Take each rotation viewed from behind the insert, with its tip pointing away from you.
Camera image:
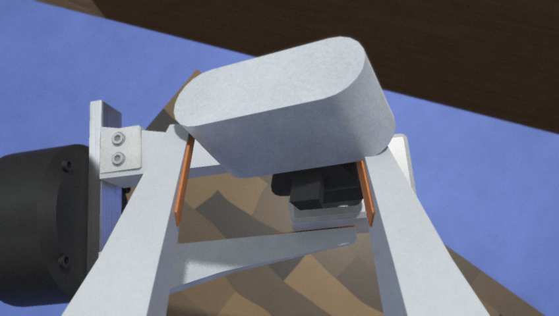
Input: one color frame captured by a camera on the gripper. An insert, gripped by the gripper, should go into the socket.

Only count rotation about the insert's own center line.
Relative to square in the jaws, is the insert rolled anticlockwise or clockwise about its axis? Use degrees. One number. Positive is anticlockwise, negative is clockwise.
-8.4
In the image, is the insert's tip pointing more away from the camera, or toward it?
Away
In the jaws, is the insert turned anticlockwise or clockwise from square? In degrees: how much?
Clockwise, 8.4°
